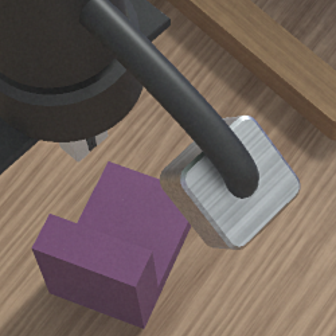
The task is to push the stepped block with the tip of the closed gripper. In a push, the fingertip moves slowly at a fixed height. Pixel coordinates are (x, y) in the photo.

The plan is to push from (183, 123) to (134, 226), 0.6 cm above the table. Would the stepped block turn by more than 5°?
No
